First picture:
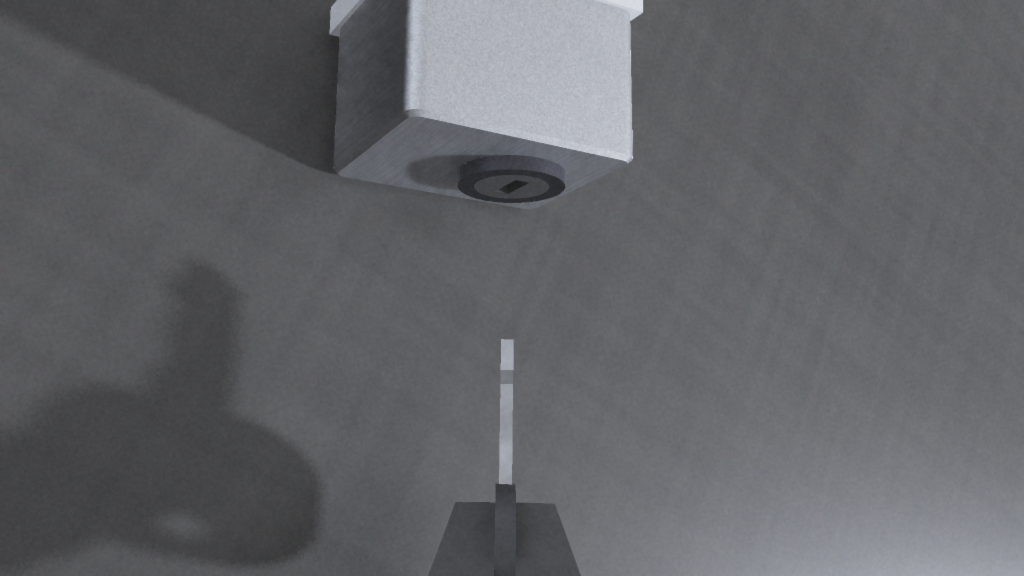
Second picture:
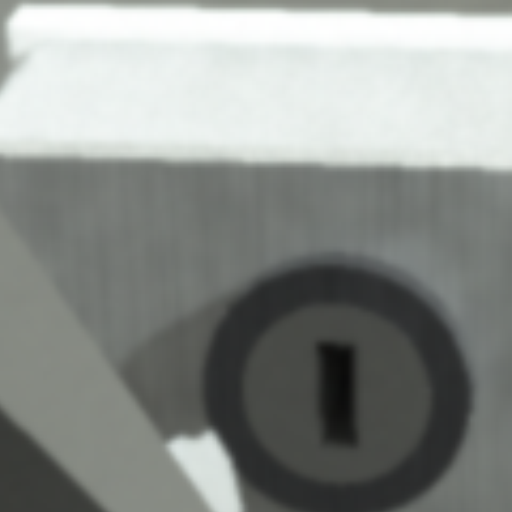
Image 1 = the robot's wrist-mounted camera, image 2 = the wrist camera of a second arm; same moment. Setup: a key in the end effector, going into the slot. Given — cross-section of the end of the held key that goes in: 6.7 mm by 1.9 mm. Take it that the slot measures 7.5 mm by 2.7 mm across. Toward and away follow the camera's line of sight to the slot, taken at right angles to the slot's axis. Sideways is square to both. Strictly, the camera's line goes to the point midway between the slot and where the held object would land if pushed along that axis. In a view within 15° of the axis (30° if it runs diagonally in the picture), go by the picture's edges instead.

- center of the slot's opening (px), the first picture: (511, 187)
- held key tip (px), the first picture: (507, 340)
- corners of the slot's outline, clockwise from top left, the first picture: (493, 191), (515, 179), (529, 182), (507, 194)
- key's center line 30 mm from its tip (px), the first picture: (504, 540)
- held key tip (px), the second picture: (206, 451)
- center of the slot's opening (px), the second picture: (336, 395)
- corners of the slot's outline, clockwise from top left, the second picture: (315, 341), (355, 342), (357, 447), (318, 446)
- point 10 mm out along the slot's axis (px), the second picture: (318, 450)
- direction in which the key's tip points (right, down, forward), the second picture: [0.06, -0.49, 0.87]
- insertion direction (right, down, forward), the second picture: [0.05, -0.49, 0.87]
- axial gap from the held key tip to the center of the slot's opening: 27 mm
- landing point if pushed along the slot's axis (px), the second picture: (268, 298)
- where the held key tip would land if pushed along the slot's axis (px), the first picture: (508, 171)
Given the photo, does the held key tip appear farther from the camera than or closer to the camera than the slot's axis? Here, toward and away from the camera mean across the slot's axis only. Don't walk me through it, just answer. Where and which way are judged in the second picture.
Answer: closer
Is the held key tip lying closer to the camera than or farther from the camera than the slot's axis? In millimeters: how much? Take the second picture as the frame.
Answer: closer, 5 mm
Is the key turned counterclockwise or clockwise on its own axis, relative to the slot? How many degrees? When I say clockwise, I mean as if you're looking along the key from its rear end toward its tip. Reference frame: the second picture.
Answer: counterclockwise, 29°
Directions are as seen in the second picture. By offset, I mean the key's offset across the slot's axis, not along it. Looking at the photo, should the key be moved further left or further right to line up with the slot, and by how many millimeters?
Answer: Further right, 6 mm
